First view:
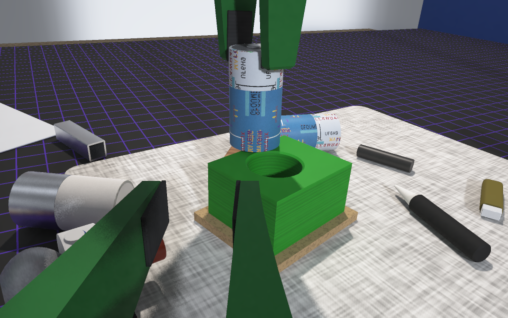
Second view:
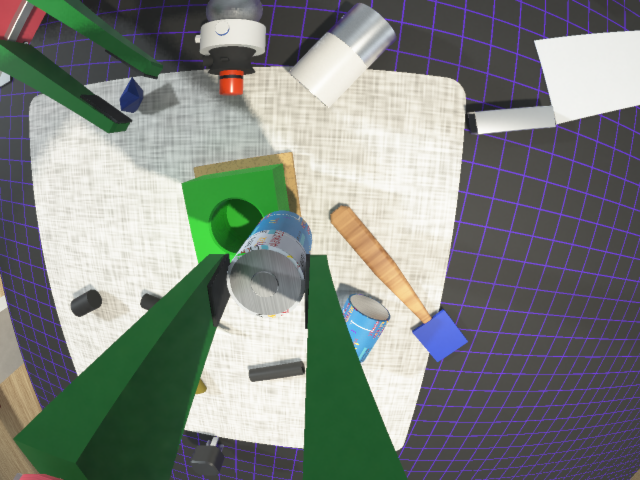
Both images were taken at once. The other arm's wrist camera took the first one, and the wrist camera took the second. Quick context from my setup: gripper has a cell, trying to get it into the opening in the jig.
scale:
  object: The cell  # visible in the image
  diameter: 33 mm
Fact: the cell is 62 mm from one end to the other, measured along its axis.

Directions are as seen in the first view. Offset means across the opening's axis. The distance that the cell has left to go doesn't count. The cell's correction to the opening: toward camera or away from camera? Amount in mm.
Toward camera, 25 mm.
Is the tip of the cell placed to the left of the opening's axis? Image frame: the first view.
yes
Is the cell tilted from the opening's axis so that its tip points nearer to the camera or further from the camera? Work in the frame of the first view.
nearer
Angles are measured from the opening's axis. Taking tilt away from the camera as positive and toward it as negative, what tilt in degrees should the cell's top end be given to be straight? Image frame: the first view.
-1.6°
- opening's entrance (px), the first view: [274, 163]
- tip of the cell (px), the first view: [254, 142]
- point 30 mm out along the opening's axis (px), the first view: [278, 116]
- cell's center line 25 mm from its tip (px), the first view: [255, 105]
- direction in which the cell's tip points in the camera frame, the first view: [-0.02, 0.91, 0.42]
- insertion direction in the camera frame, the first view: [-0.04, 0.90, 0.44]
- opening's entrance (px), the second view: [237, 227]
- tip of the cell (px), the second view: [283, 238]
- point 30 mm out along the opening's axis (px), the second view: [220, 243]
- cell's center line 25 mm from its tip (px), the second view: [277, 253]
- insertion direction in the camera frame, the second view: [0.08, -0.29, 0.95]
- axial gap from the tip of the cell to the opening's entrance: 2 mm
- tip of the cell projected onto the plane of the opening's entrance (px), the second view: [283, 237]
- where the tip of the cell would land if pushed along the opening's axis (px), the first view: [254, 145]
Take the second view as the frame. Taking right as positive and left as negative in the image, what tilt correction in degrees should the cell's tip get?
2.1°
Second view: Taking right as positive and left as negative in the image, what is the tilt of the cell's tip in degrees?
-2.1°
